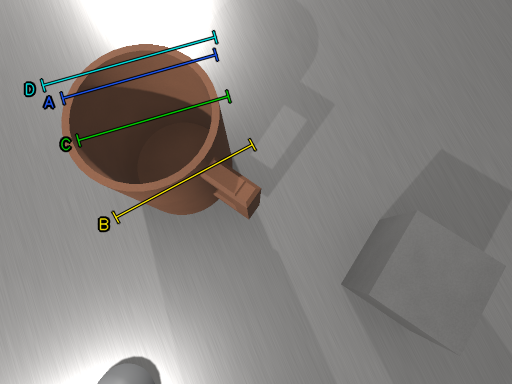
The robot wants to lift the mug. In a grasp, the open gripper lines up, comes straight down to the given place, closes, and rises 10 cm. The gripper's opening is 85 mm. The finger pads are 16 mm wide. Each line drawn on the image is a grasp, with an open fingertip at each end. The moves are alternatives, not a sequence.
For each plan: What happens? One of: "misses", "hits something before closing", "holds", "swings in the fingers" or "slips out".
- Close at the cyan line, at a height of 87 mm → slips out
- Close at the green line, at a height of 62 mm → holds
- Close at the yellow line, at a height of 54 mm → holds
